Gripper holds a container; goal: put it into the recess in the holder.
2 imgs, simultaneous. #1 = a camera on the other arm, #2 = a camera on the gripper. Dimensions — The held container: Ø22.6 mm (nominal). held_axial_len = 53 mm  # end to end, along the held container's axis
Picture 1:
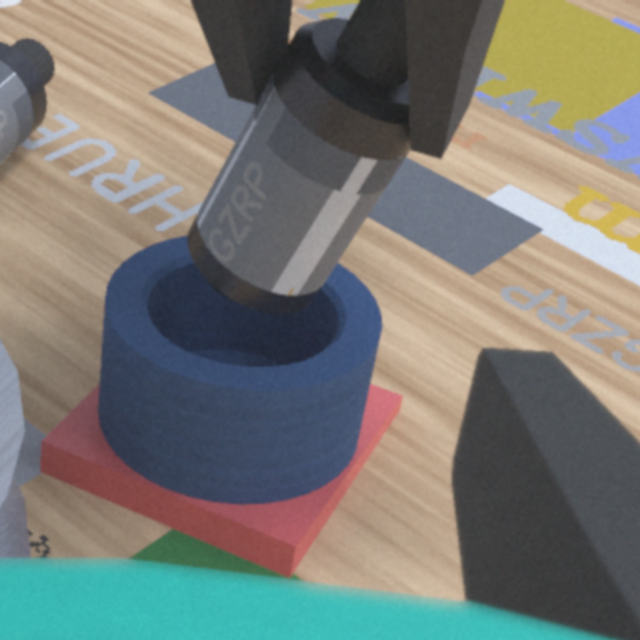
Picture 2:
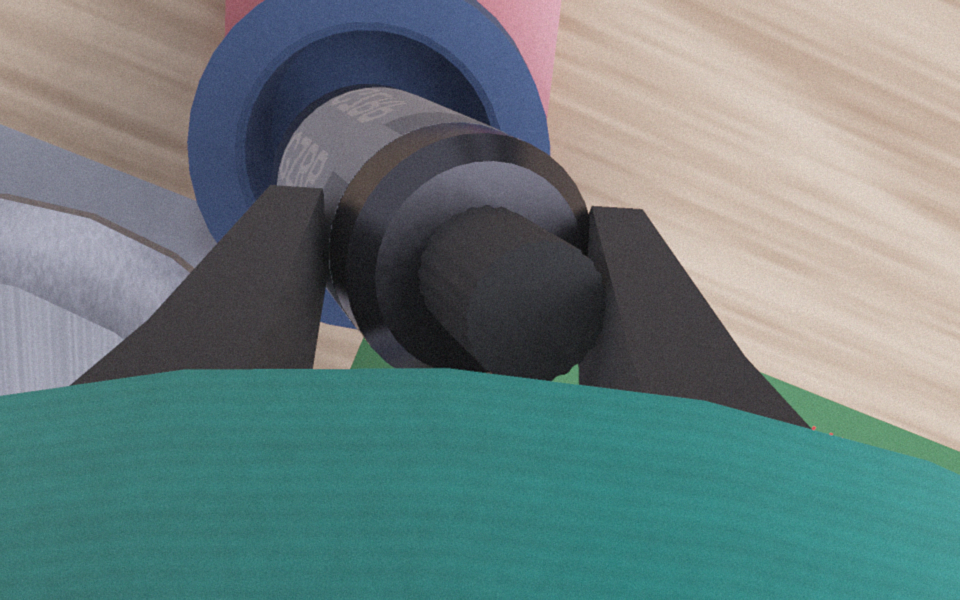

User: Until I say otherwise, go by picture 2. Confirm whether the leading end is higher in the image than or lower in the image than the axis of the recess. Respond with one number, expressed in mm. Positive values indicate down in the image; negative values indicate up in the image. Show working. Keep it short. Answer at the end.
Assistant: Leading end at (363, 178), recess at (369, 160)
Gap along the axis ≈ 7.1 mm
Pushed straight in, it lands at (369, 166)
Its miss has a component of 6.4 px down in the image
Scale that way ≈ 7.92 px/mm
Offset = 6.4 / 7.92 = 0.8 mm
=> 0.8
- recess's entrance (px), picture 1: (244, 305)
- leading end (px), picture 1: (247, 270)
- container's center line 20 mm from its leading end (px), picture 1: (303, 175)
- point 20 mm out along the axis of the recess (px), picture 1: (258, 196)
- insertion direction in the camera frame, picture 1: [-0.08, 0.76, 0.64]
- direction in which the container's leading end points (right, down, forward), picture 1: [-0.38, 0.62, 0.68]
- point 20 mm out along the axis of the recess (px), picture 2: (352, 195)
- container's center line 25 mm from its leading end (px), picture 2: (425, 226)
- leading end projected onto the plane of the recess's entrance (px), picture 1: (242, 308)
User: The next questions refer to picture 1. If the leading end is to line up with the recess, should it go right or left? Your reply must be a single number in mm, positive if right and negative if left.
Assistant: 0.3
